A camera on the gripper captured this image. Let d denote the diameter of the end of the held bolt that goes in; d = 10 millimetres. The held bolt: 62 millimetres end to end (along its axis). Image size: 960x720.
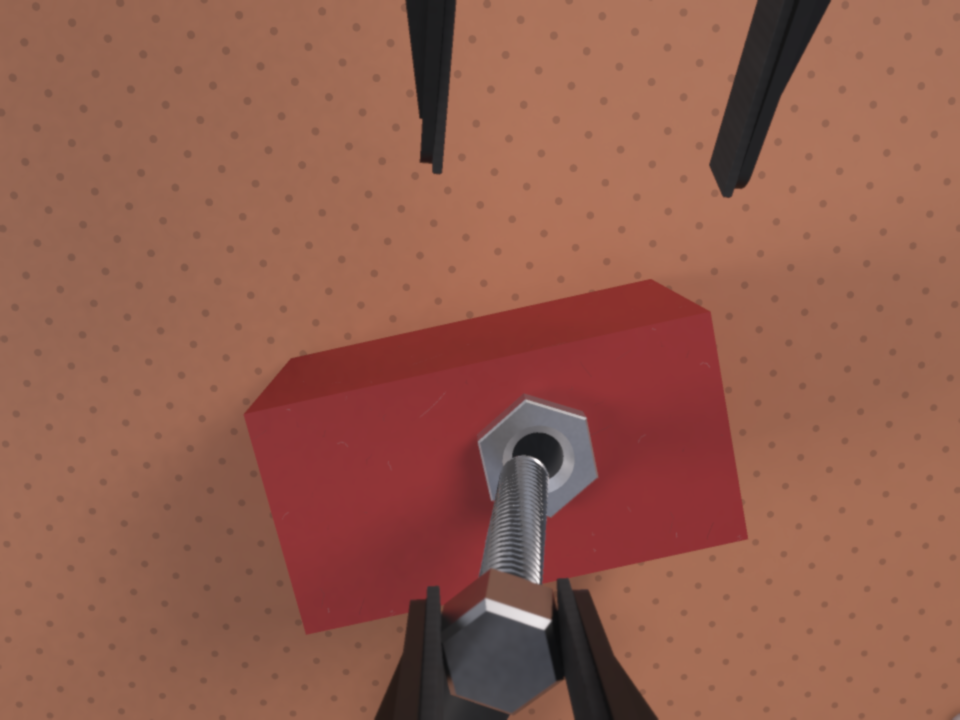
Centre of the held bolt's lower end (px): (524, 477)
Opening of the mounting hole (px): (538, 460)
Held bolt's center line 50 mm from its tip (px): (505, 614)
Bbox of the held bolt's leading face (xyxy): [500, 455, 548, 500]
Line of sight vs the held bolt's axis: 23°
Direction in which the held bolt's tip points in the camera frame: [0.10, -0.27, 0.96]
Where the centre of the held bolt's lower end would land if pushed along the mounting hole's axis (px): (520, 463)

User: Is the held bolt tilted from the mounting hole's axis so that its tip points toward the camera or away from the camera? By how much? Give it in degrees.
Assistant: Toward, 2°

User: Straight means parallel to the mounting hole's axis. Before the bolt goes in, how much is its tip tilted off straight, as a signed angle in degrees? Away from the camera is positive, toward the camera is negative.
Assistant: -2°

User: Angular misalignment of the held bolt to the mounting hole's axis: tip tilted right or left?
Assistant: Right

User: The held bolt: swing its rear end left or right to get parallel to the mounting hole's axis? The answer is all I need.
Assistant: Right

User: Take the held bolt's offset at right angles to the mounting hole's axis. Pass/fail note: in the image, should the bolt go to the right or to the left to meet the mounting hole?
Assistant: To the right

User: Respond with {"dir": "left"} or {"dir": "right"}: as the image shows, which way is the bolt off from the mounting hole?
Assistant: {"dir": "left"}
